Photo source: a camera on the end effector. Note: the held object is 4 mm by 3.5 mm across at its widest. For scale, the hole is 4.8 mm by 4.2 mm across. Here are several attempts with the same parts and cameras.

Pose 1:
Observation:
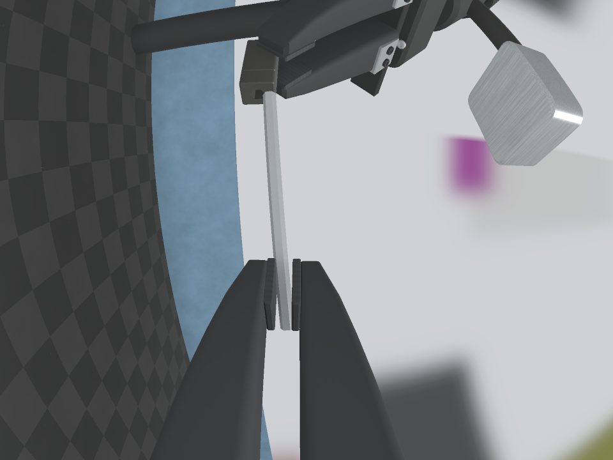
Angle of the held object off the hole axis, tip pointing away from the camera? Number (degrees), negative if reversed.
-16
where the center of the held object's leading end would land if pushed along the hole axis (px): [269, 89]

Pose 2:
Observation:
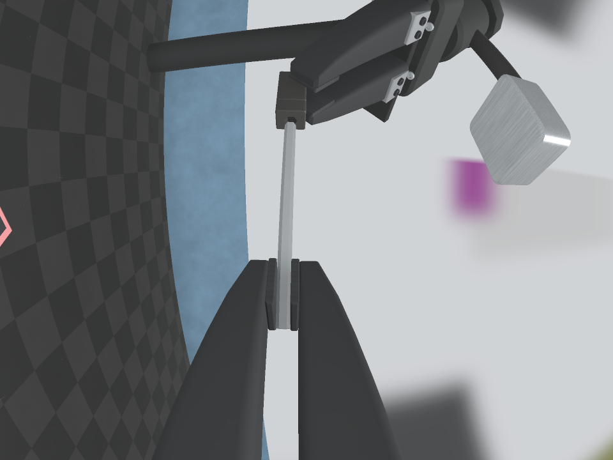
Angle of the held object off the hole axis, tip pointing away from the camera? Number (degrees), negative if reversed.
0
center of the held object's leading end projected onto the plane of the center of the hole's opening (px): [290, 120]

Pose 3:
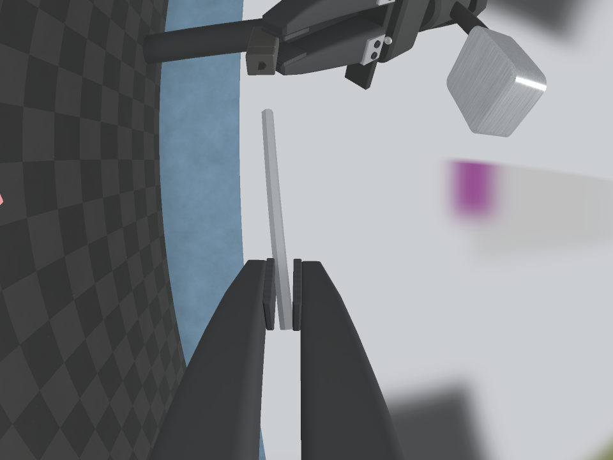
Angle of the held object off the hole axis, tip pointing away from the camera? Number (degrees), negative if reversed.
-7
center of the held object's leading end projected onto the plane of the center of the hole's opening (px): [272, 71]

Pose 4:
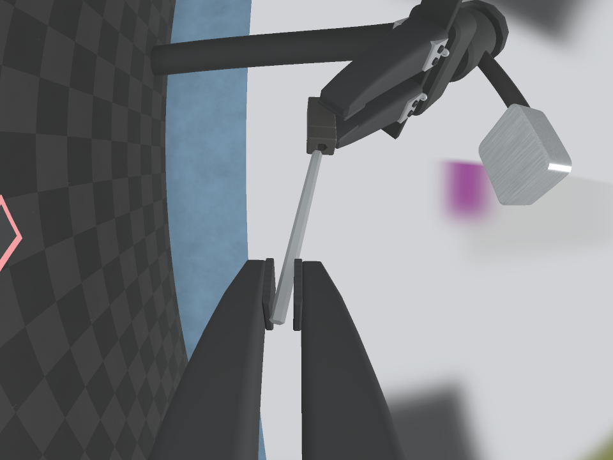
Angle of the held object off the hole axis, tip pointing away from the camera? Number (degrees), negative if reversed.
16
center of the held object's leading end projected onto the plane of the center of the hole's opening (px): [317, 152]

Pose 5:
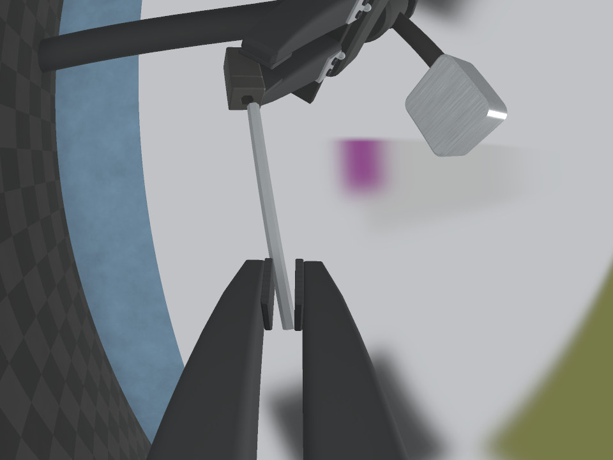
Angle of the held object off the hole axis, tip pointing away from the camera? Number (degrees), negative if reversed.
-10
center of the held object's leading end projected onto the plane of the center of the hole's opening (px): [252, 101]

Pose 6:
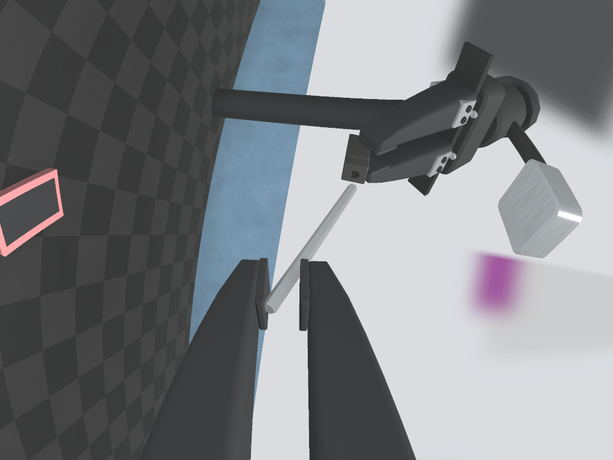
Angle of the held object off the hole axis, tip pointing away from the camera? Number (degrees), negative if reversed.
16
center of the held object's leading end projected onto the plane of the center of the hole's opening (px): [355, 169]

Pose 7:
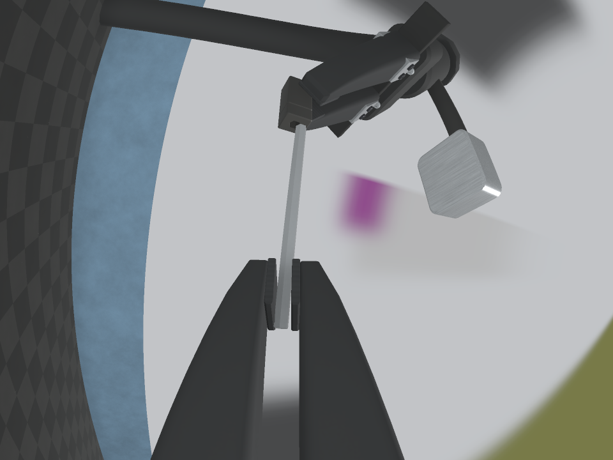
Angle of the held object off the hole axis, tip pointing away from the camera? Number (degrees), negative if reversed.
2
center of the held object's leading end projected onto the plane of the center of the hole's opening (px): [301, 111]

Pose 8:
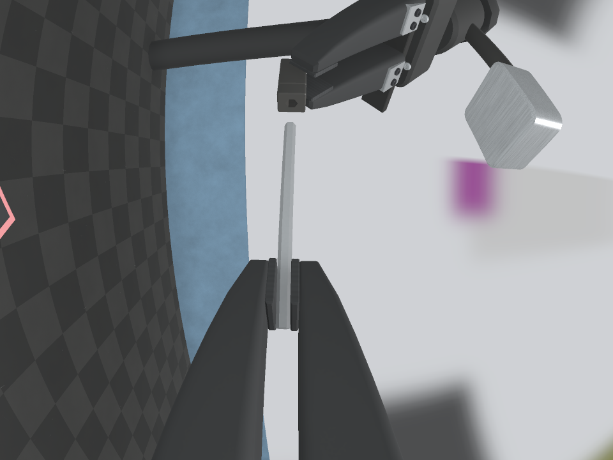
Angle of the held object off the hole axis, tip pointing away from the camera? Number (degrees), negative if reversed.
0
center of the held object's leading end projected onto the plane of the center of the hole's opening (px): [291, 103]
